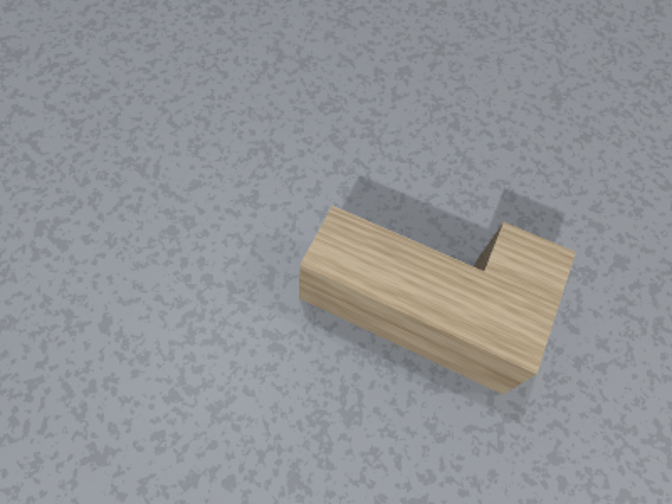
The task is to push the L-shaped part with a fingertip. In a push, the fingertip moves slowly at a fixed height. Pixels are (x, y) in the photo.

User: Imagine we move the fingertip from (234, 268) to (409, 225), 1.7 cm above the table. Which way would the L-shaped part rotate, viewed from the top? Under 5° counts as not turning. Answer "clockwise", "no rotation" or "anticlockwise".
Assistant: clockwise
